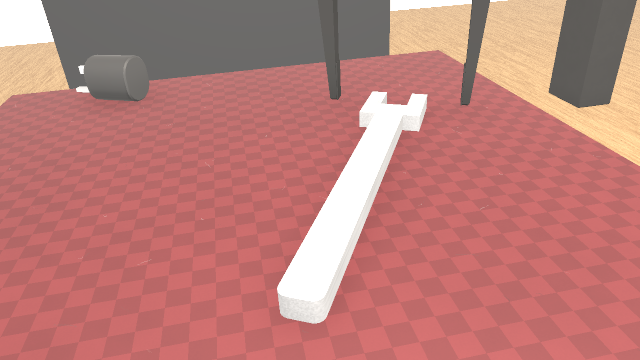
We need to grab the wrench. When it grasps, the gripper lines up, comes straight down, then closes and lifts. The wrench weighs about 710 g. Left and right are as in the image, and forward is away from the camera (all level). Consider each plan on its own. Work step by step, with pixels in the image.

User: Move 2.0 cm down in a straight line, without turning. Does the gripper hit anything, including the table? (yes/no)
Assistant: Path of the gripper's tip: (398, 100) to (397, 121)
Height above the table: 0.6 cm to -1.4 cm
After 0.7 cm, a finger hits the table at (460, 107).
Answer: yes

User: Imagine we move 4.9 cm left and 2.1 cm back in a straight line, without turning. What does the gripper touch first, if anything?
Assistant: Path of the gripper's tip: (398, 100) to (345, 111)
Height above the table: 0.6 cm to 0.6 cm
After 3.8 cm, a finger hits the wrench at (424, 101).
Answer: The wrench
